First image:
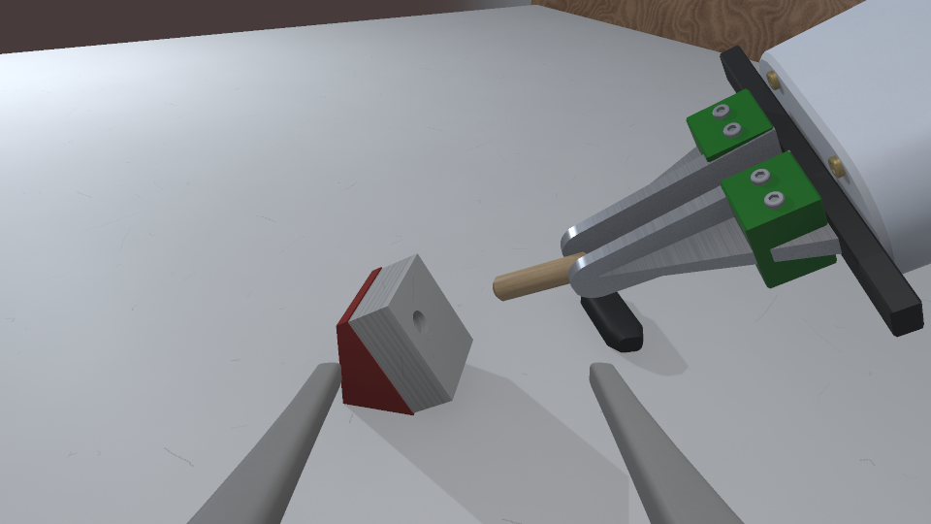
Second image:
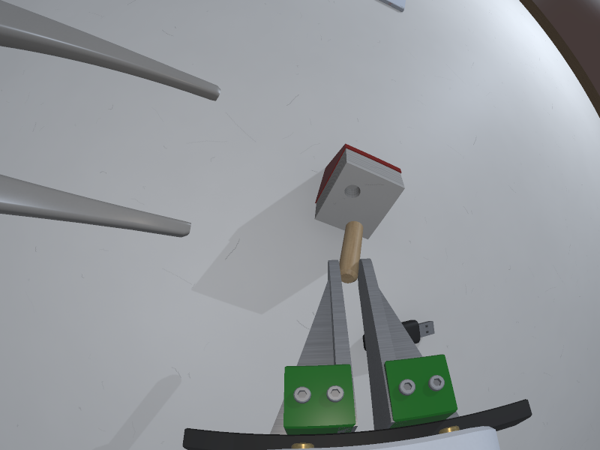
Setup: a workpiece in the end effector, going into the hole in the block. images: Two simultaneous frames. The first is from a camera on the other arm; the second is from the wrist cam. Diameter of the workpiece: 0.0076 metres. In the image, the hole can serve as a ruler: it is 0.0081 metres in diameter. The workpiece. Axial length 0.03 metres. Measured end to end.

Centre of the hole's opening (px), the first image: x=420, y=322
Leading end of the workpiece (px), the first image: x=497, y=289
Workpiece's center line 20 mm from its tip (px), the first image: x=557, y=273
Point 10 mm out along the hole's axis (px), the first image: x=446, y=312
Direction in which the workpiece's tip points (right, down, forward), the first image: [-0.84, 0.26, 0.48]
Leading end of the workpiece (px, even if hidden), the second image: x=354, y=226
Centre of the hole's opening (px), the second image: x=352, y=191
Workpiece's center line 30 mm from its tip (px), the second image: x=347, y=278
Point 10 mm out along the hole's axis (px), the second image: x=353, y=203
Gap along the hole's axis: 29.1 mm
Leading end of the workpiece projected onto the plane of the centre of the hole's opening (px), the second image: x=352, y=188
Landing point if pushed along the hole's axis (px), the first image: x=417, y=320

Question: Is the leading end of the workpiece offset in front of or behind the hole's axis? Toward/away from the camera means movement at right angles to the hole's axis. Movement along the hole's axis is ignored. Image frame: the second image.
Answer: In front

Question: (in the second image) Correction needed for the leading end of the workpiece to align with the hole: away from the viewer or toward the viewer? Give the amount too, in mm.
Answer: Away, 1.6 mm

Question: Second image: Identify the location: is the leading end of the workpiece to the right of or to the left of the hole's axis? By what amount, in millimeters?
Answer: Right, 0.1 mm

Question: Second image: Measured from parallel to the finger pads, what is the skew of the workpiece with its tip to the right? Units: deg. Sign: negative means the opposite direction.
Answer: 13

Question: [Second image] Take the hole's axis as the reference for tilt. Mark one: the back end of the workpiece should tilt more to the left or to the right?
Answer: right

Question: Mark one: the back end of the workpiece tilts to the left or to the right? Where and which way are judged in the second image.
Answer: left
